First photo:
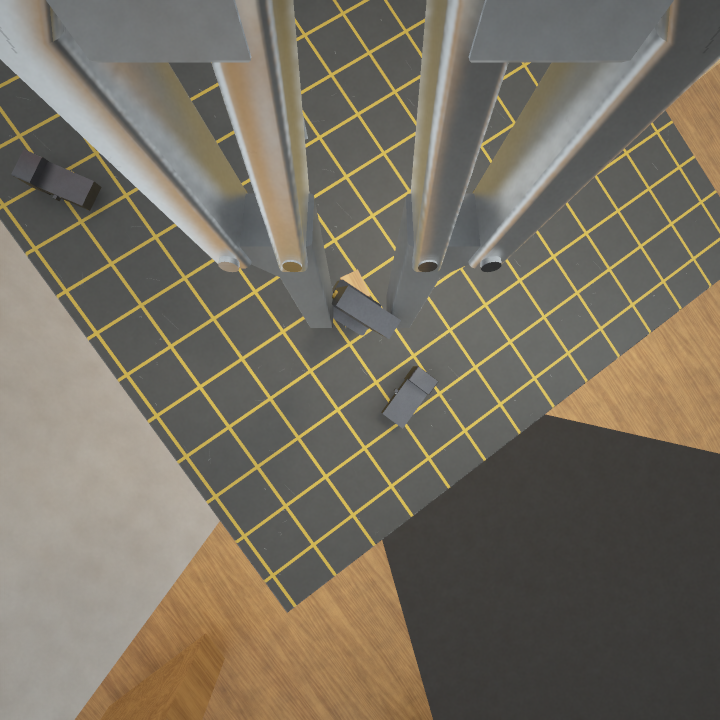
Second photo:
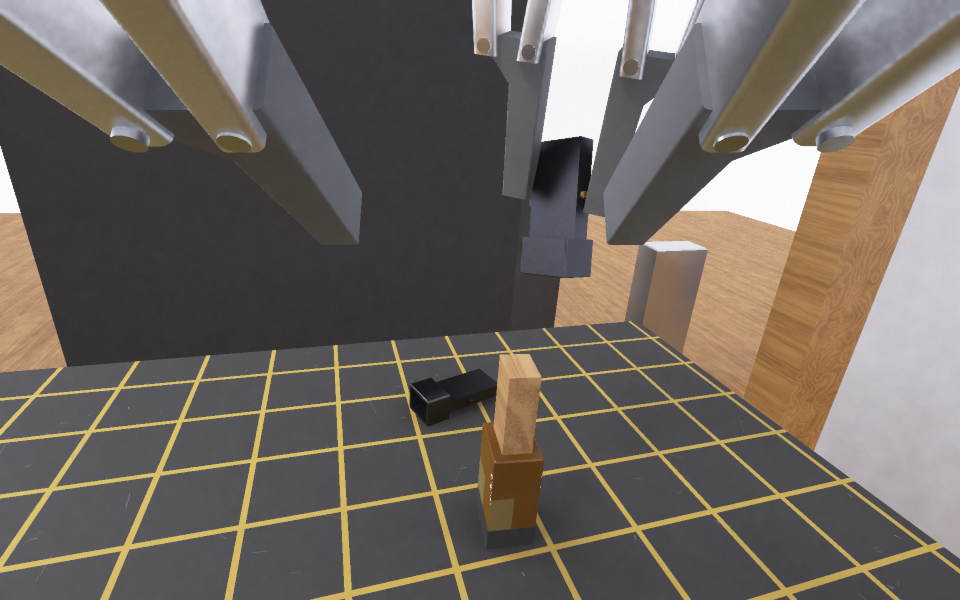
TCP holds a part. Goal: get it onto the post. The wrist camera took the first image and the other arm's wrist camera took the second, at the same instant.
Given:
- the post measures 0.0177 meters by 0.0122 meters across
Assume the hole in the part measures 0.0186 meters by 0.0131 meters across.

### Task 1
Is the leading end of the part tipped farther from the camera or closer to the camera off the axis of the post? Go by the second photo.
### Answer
Closer

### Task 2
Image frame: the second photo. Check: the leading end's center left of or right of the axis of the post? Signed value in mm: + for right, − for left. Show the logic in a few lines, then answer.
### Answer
Leading end at [554, 274], post at [519, 365]
Gap along the axis ≈ 32.0 mm
Pushed straight on, it lands at [545, 346]
Its miss has a component of 23.5 px right
Scale that way ≈ 2.51 px/mm
Offset = 23.5 / 2.51 = 9.4 mm
Final answer: 9.4

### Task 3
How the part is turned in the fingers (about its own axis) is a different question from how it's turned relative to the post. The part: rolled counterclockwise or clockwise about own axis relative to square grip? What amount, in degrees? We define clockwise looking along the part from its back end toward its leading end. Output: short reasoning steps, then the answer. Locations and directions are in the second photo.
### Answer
Across its leading end, its midline runs from [533, 272] to [578, 277]
Square in the fingers, that would run from [526, 273] to [584, 276]
So it's rolled about 32° clockwise
Final answer: Clockwise, 32°

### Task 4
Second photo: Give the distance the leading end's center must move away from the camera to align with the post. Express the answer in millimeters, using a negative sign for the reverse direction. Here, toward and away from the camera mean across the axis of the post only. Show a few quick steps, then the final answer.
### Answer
The second photo: leading end at [554, 274], post at [519, 365]
The first photo: leading end at [347, 307], post at [355, 286]
Let g be the gap along the axis, d the offset away from the second photo's camera, and s the offset to the right in the second photo
s ≈ 9.4 mm
In the second photo it looks 36.7 mm out along the axis: 0.87 g + 0.5 d - 0.01 s = 36.7
In the first photo it looks -10.8 mm out along the axis: 0.28 g - 0.87 d - 0.4 s = -10.8
Solving: g = 31.8 mm, d = 18.3 mm
Final answer: -18.3

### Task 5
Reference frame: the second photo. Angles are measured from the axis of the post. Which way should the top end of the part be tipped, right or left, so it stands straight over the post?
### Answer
It should be tipped right.

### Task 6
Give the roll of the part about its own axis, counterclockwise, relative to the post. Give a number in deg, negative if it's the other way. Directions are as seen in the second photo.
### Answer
32

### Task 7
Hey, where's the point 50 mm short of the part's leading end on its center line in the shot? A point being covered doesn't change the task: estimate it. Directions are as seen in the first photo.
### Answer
[368, 313]

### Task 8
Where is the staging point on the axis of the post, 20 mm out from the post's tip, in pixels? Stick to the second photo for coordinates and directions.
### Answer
[524, 318]

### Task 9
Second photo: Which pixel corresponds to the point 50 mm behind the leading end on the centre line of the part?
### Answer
[562, 143]

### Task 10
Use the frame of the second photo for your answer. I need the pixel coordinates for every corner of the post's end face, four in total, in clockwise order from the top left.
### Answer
[499, 354], [529, 353], [541, 377], [509, 378]

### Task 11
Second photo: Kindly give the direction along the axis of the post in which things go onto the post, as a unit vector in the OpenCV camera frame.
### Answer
[-0.06, 0.92, 0.38]

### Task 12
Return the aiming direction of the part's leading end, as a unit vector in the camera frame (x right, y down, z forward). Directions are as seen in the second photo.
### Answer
[-0.04, 0.99, 0.13]

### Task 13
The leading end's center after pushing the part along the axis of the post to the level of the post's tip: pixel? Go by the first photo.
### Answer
[345, 317]
